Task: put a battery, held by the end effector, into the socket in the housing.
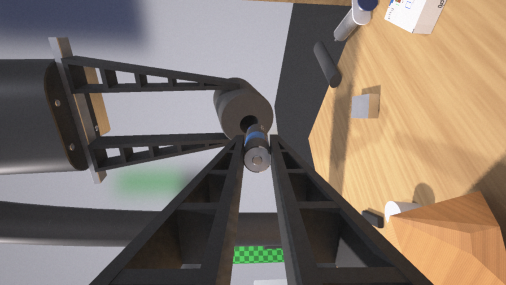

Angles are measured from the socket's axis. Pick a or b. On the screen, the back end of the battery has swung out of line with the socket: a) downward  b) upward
b

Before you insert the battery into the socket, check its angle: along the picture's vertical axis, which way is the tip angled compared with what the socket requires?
Down

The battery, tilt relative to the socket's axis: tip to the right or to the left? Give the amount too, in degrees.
Right, 14 degrees

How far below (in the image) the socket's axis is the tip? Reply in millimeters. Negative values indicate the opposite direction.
-2

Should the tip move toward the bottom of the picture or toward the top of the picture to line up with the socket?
Down
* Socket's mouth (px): (249, 124)
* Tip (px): (256, 133)
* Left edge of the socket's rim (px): (239, 125)
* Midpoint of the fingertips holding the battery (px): (257, 147)
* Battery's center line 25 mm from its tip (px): (257, 144)
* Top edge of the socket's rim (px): (249, 115)
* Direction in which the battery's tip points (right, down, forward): [0.01, -0.27, 0.96]
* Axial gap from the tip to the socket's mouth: 24 mm
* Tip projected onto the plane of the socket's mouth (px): (249, 122)
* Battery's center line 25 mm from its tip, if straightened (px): (266, 149)
